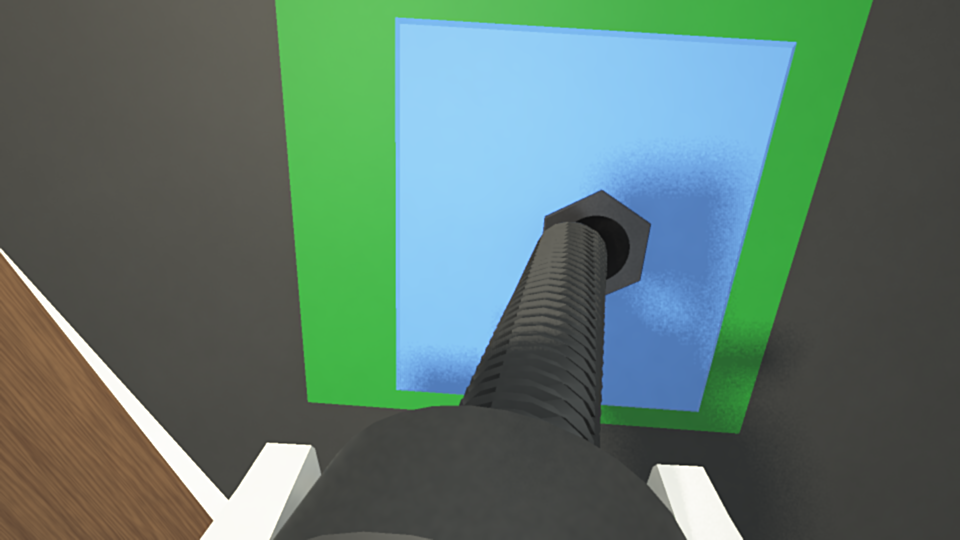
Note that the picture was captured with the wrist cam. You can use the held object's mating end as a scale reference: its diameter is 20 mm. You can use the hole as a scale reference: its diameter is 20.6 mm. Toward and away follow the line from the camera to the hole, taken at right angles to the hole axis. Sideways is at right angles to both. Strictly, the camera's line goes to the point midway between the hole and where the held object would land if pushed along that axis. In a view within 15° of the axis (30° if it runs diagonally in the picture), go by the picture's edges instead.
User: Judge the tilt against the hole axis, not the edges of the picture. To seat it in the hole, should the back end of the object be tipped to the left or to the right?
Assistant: right

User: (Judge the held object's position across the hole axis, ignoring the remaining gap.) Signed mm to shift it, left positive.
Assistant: -6.5 mm

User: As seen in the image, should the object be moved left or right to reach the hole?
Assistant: Right

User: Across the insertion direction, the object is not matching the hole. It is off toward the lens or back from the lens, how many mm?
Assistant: Toward the lens, 4.6 mm.

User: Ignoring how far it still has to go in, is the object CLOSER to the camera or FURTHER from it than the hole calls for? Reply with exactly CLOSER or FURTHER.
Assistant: CLOSER
